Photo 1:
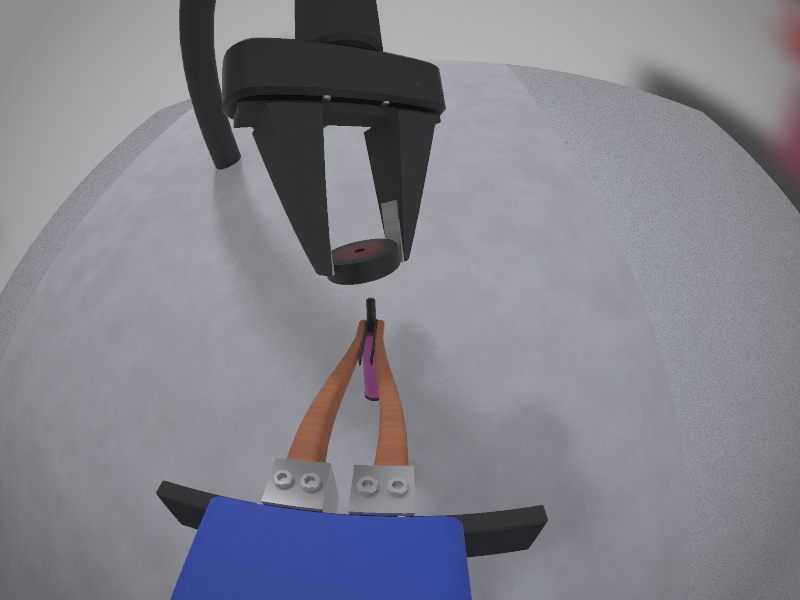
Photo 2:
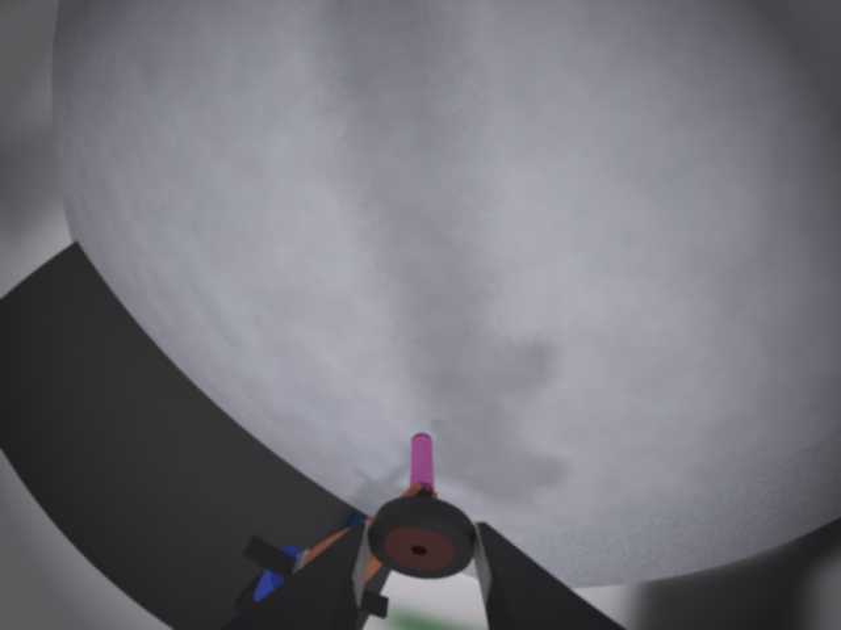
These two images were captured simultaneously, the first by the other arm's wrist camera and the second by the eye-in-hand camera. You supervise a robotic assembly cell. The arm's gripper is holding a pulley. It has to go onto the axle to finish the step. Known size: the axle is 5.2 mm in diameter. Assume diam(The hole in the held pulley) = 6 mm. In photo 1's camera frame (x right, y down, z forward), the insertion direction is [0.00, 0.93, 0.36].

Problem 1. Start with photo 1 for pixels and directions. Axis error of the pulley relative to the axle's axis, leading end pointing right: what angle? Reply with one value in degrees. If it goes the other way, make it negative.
+10
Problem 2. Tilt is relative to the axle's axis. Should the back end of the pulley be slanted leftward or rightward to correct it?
It should be slanted rightward.
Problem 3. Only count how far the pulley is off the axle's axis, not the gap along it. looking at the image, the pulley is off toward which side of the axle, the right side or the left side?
the left side
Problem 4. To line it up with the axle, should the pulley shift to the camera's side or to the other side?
the camera's side
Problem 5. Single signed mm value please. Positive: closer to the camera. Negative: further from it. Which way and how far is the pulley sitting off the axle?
-6.6
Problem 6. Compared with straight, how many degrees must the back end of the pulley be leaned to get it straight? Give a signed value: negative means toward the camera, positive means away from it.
+4°
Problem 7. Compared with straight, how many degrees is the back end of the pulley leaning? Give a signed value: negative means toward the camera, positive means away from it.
-4°
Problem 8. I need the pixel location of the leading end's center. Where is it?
(363, 269)
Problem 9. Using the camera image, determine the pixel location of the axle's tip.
(370, 298)
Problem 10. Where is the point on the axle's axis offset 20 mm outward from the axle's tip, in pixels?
(369, 262)
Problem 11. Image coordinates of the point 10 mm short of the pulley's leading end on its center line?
(360, 252)
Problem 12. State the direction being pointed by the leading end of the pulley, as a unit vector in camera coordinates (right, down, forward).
[0.16, 0.89, 0.43]
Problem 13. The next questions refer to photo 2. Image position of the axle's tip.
(422, 518)
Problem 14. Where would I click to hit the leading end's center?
(424, 530)
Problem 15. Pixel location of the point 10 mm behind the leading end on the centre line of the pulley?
(419, 548)
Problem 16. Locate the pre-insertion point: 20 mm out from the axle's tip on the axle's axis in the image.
(423, 552)
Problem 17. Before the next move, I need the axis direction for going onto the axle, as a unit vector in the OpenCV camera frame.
[0.00, -0.20, 0.98]
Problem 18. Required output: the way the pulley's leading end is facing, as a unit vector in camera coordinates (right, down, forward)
[0.17, -0.18, 0.97]
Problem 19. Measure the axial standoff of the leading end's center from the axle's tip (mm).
14.1
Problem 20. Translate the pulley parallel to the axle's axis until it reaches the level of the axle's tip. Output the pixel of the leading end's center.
(423, 507)
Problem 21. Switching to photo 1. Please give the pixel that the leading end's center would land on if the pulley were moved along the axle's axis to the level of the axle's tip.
(364, 294)
